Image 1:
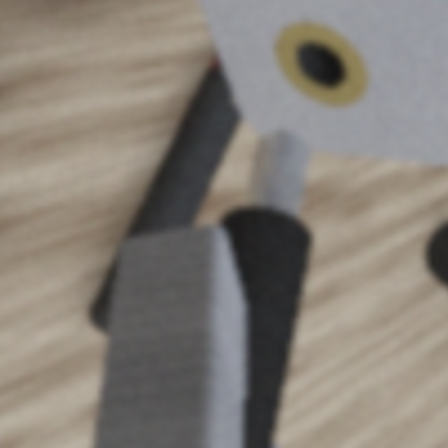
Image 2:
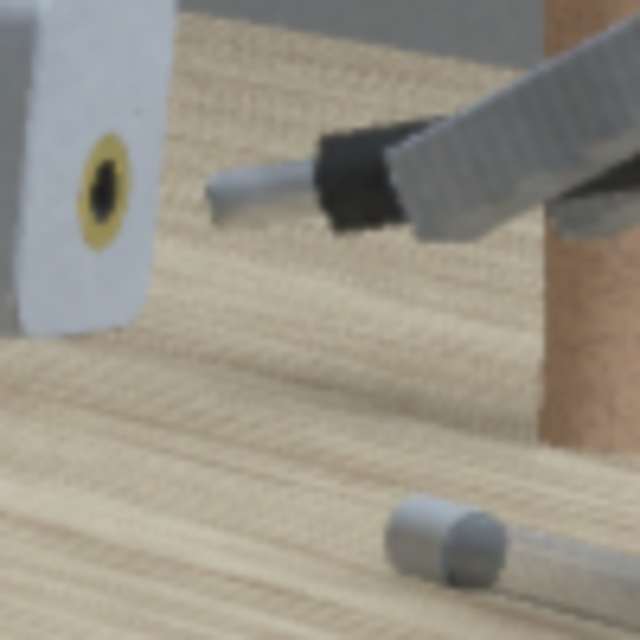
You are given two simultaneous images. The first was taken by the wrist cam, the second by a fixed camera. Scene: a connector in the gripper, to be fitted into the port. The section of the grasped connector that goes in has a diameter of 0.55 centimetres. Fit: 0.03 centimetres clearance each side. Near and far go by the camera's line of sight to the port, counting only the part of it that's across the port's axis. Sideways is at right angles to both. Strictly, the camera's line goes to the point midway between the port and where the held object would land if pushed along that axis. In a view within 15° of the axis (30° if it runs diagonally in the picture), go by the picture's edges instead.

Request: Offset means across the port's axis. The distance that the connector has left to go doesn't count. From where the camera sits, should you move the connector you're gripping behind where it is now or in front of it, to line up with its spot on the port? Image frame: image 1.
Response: In front

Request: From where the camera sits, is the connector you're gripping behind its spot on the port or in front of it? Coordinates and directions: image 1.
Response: Behind

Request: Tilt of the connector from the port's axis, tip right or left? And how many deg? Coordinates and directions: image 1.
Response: Left, 19°

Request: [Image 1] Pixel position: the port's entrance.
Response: [320, 64]

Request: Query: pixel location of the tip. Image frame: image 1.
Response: [285, 143]

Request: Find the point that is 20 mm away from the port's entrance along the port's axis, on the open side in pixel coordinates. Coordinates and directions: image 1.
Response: [224, 191]

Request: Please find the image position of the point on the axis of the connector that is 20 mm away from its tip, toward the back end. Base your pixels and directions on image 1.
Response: [247, 315]

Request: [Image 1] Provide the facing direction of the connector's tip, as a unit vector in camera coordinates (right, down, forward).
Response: [0.20, -0.77, 0.60]

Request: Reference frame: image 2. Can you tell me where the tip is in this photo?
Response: [211, 203]

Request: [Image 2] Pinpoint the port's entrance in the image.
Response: [104, 191]

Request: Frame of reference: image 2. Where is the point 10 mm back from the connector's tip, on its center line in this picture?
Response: [318, 186]

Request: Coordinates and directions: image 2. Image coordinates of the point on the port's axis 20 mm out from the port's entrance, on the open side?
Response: [305, 218]

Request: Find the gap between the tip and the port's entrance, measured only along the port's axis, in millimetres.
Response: 9.5 mm

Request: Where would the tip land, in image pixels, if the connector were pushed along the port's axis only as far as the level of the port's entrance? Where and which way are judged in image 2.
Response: [116, 190]

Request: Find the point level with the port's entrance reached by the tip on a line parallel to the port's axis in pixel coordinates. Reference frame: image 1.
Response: [327, 85]

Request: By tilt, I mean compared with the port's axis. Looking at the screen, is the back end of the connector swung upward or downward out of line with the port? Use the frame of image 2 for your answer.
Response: upward

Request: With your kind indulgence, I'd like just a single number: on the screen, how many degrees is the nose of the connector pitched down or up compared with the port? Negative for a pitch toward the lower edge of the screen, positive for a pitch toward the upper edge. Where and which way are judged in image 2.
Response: -16°
